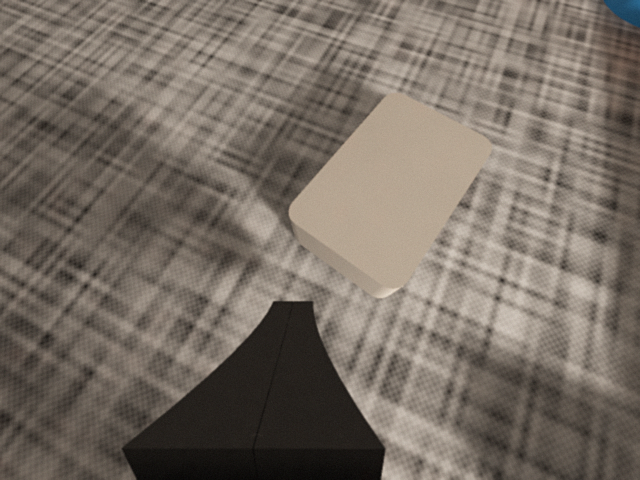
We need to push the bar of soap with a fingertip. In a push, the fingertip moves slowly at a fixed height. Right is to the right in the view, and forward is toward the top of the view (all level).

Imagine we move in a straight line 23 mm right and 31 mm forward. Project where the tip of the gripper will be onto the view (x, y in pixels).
(355, 231)

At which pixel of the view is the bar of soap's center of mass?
(388, 191)

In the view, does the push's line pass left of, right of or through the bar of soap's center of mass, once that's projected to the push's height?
Through it

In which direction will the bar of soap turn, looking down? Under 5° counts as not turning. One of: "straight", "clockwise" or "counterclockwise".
straight

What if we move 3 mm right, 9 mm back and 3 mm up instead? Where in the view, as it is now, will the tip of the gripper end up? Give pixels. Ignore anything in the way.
(300, 339)

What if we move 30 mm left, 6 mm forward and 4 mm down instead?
(215, 296)

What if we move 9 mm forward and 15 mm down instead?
(298, 292)

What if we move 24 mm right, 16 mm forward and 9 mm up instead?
(363, 261)
